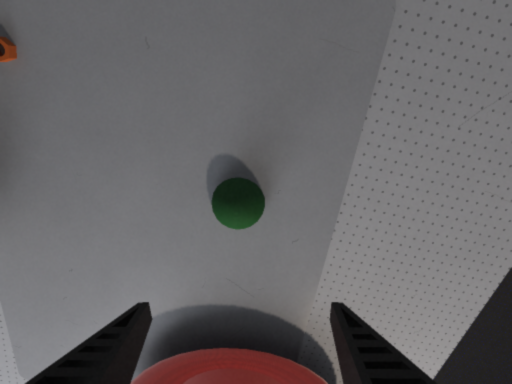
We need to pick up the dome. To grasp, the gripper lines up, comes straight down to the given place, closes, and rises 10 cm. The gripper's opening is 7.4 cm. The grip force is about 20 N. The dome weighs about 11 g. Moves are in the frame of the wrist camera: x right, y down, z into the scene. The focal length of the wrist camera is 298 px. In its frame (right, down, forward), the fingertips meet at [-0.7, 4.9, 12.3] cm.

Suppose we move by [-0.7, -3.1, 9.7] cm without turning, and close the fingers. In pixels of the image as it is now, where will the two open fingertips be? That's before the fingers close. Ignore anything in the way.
[187, 217] and [287, 216]

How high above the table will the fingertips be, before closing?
1.4 cm

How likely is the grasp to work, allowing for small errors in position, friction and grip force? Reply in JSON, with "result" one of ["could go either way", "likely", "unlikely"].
{"result": "unlikely"}

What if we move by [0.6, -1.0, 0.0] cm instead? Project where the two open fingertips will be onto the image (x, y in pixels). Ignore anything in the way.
[164, 287] and [344, 287]

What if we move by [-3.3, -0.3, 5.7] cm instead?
[128, 268] and [250, 267]

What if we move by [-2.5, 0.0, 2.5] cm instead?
[118, 290] and [267, 290]

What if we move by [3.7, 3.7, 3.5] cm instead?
[244, 353] and [384, 354]
